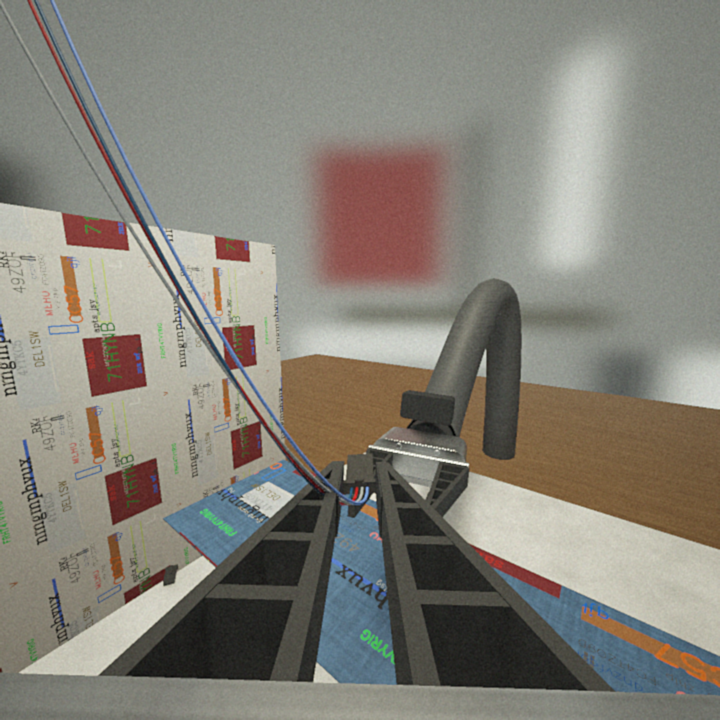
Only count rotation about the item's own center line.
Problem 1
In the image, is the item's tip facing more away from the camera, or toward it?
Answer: Away

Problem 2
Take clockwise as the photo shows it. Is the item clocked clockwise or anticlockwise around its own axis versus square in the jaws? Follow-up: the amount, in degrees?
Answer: 5 degrees anticlockwise

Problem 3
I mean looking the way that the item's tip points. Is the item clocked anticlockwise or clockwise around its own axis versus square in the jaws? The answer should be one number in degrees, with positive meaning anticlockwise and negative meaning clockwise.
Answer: 5
